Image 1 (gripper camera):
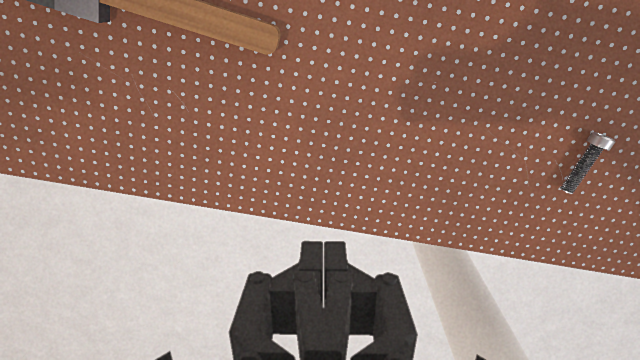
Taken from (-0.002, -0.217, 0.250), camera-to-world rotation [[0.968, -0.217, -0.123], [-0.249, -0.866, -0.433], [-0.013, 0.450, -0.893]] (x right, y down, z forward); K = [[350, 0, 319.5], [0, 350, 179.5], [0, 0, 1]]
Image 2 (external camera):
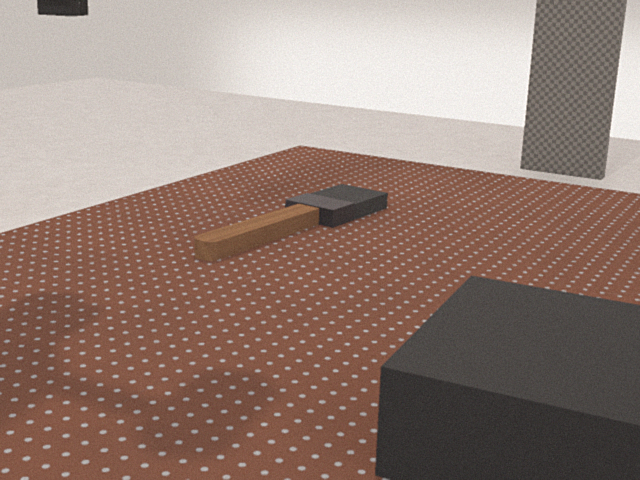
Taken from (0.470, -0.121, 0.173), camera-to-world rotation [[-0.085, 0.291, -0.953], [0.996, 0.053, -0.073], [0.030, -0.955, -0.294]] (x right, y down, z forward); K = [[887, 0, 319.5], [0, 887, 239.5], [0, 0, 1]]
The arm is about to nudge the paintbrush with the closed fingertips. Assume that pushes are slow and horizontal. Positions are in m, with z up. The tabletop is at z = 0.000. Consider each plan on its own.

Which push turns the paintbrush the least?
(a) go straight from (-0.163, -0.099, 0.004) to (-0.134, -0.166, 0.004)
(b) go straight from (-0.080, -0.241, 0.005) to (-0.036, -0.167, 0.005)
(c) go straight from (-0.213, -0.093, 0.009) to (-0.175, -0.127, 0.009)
(c)

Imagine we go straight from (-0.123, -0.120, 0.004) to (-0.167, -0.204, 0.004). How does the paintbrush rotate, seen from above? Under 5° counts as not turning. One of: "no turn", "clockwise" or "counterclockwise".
counterclockwise

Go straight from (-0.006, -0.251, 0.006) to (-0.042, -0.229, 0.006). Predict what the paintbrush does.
It slides along with almost no turn.

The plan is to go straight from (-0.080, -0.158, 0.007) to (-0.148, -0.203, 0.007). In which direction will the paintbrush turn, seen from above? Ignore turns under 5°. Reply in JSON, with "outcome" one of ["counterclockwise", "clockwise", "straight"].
{"outcome": "clockwise"}

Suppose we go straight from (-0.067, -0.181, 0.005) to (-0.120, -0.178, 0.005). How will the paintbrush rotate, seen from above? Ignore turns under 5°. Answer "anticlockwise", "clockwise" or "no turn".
clockwise

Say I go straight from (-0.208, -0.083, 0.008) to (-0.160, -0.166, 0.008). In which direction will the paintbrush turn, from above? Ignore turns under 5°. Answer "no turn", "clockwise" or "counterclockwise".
counterclockwise

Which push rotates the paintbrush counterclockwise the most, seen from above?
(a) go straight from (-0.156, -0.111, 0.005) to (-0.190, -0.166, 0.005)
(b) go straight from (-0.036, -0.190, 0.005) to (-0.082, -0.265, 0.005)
(a)
